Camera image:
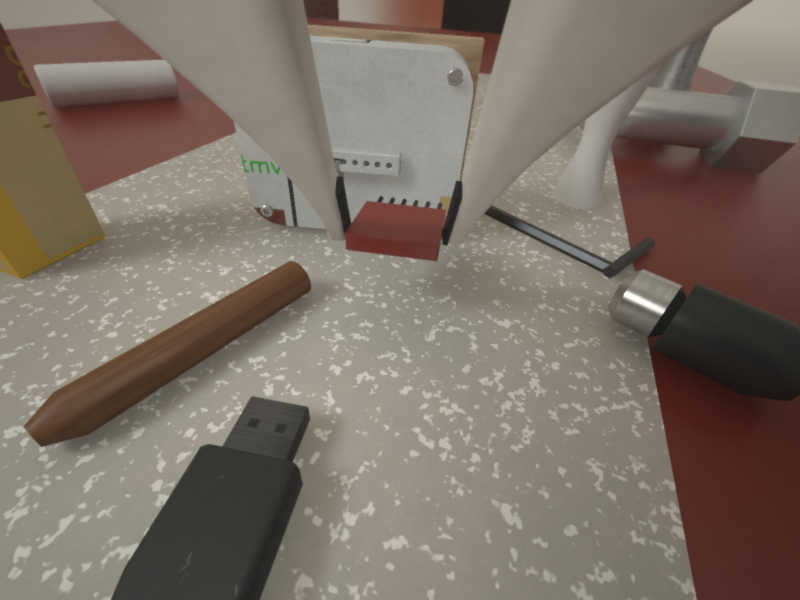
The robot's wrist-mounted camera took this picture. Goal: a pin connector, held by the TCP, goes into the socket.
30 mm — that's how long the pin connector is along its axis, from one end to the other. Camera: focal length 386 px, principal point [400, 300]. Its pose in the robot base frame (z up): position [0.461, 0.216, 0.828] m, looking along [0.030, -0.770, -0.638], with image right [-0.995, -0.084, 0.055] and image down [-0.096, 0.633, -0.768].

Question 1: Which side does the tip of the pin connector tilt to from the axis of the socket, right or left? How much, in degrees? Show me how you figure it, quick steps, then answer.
Tip at [410, 201]
20 mm back along its center line: [398, 230]
If it were straight, that would be at [405, 235]
The difference has a component of 8.8 px left
At about 3.94 px/mm, that's 8.8 / 3.94 = 2.2 mm
Its tail end leans asin(2.2 / 20) = 6° that way, so its tip points right
Answer: right, 6°

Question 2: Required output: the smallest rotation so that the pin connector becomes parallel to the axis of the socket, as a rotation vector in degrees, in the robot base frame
[-4, 0, 6]

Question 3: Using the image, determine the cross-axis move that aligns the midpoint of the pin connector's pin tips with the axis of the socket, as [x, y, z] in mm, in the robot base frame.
[16.4, 0.1, 5.9]

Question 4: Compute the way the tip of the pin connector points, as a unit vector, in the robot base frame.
[-0.09, -0.99, -0.07]

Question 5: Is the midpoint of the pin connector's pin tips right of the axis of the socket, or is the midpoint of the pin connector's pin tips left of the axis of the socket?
right

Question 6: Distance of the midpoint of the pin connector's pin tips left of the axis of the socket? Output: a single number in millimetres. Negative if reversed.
-17.3

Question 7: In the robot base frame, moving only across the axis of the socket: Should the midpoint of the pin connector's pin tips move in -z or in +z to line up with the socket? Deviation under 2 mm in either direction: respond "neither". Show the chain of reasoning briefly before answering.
Move right ≈ -17.3 mm, along [-0.97, 0.00, -0.23]
Move away from the camera ≈ -2.0 mm, along [0.23, 0.00, -0.97]
z: -17.3 × -0.23 + -2.0 × -0.97 = 5.9 mm
Answer: +z

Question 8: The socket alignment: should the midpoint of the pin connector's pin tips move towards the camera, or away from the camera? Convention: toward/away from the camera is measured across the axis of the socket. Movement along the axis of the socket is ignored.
towards

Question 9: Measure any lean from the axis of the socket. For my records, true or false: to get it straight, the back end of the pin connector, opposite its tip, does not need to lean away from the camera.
False

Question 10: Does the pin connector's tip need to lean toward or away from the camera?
It needs to lean toward the camera.

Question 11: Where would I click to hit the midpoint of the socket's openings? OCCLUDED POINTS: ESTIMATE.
[360, 163]

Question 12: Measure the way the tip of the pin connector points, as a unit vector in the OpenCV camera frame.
[0.17, -0.57, 0.81]

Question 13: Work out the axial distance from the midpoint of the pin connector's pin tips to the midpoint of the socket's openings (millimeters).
10.9 mm

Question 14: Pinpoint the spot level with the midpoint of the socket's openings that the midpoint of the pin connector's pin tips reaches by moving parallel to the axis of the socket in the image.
[412, 186]
